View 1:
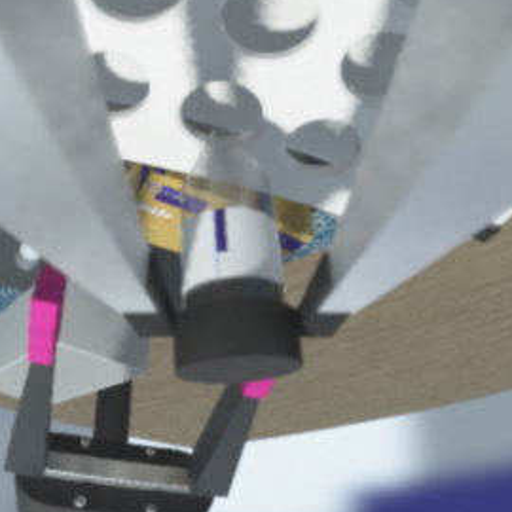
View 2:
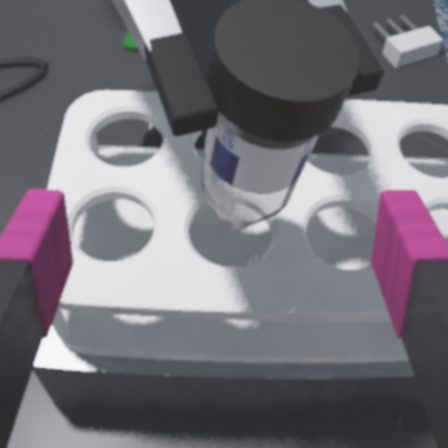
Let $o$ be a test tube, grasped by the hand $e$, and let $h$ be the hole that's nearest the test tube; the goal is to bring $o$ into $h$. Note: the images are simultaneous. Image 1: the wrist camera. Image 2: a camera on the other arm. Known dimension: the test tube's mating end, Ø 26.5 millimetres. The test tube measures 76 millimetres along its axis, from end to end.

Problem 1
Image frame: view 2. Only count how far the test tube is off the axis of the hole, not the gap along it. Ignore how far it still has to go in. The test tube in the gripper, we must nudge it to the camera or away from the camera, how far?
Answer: Away from the camera, 1.5 mm.

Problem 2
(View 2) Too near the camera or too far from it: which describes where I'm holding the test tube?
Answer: Too near the camera.

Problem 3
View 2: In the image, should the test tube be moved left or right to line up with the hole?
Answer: Left

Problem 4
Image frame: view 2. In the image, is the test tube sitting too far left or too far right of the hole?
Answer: Right

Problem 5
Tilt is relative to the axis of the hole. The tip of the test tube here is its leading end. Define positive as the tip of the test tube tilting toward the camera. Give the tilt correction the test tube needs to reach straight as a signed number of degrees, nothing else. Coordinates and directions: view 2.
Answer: 5

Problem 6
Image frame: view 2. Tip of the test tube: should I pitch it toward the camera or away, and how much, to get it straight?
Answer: Toward, 5°

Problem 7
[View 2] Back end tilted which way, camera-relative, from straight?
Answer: Toward the camera.

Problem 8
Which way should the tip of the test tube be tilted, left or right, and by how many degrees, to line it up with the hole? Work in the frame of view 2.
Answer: Right, 6 degrees
